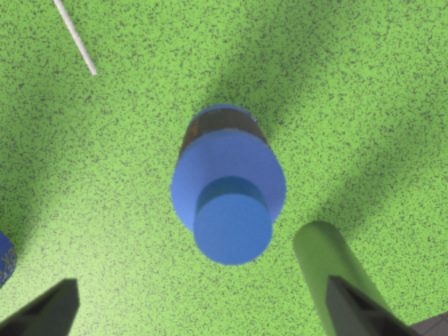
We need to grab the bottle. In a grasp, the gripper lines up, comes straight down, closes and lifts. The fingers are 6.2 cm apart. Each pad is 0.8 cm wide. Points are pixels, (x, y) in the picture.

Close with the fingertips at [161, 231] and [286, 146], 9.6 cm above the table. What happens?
It's held firmly, and lifts cleanly.
